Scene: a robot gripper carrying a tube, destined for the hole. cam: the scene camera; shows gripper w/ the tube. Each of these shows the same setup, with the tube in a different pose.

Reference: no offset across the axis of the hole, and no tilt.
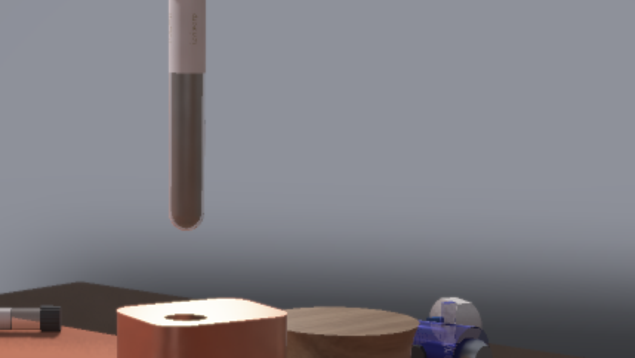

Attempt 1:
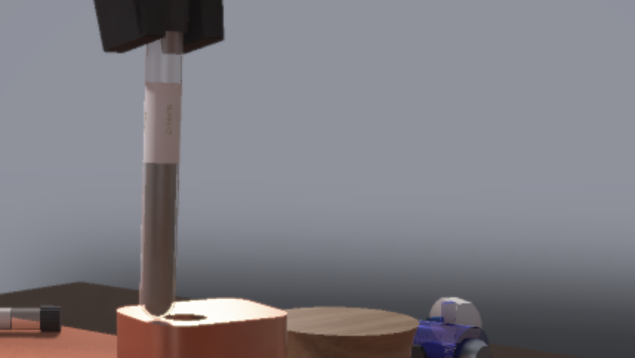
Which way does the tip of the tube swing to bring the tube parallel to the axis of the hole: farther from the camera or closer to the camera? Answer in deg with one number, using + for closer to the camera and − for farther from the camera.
-2
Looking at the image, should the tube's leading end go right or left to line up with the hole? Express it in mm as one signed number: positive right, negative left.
9
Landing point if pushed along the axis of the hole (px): (157, 319)
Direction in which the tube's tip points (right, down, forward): [-0.05, 0.98, 0.17]

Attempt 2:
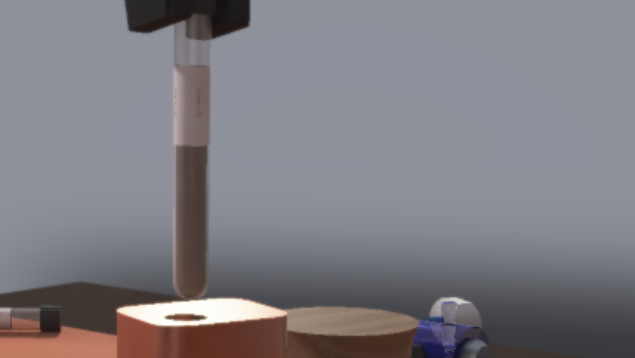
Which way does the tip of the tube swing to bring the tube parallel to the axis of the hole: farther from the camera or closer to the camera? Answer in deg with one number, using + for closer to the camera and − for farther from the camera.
0
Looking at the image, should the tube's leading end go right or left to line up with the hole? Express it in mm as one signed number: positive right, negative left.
-2
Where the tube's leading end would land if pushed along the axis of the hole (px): (190, 317)
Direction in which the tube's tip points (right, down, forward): [-0.03, 0.98, 0.20]

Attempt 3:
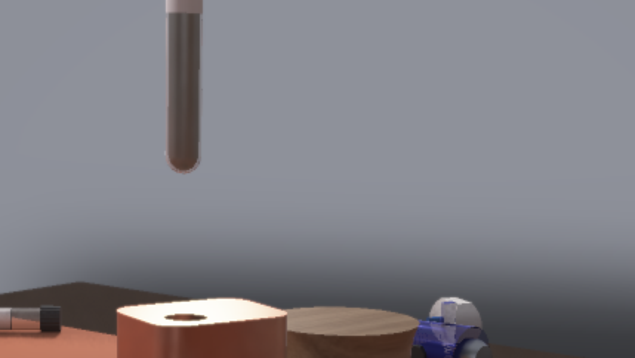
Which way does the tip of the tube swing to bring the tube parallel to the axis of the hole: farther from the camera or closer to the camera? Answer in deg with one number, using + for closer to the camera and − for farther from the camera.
0
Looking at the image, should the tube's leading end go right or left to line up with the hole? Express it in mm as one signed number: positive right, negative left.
1
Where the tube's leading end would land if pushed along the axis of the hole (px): (182, 317)
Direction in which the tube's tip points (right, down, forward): [-0.03, 0.98, 0.20]

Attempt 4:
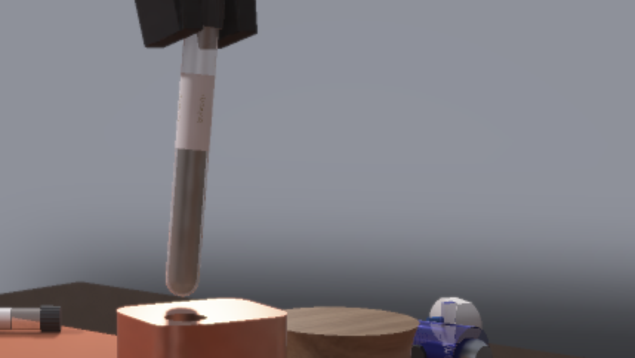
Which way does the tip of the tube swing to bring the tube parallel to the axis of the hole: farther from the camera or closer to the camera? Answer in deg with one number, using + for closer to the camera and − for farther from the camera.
-2
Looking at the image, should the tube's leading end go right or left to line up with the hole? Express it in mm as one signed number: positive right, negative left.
2
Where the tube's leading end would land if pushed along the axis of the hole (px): (181, 304)
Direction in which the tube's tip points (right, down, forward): [-0.09, 0.98, 0.15]

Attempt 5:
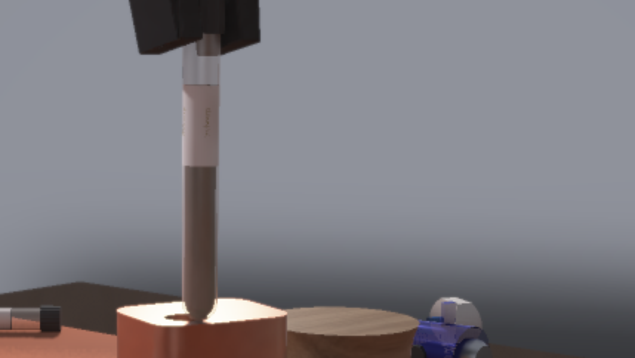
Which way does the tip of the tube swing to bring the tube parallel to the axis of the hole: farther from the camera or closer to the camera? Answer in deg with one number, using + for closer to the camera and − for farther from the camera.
0
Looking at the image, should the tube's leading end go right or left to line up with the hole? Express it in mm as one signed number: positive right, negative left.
-4
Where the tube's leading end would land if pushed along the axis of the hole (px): (199, 321)
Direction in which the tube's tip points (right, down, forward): [-0.03, 0.98, 0.20]

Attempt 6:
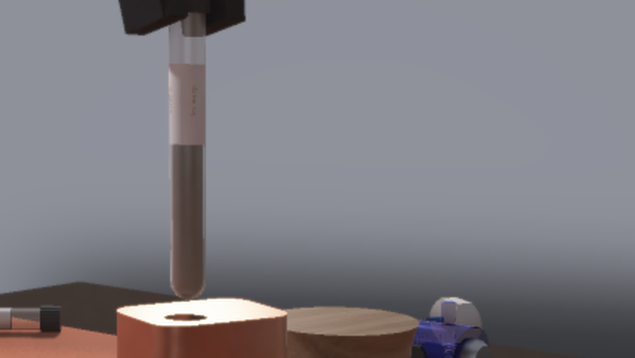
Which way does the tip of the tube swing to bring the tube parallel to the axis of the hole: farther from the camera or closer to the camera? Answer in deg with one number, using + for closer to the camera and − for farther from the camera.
-1
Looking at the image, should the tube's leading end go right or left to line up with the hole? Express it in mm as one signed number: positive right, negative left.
-1
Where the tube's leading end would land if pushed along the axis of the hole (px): (188, 318)
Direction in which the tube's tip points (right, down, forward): [-0.02, 0.98, 0.19]

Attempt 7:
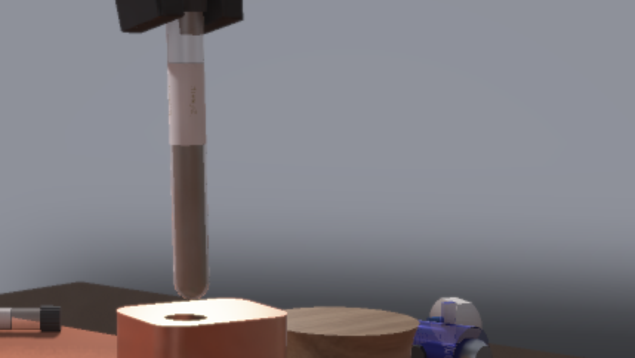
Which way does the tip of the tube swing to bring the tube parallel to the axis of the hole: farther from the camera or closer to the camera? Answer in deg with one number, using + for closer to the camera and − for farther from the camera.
1
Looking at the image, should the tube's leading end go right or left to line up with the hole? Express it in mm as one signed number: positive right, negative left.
-2
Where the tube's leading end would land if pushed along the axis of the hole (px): (191, 319)
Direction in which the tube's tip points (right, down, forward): [0.00, 0.97, 0.23]
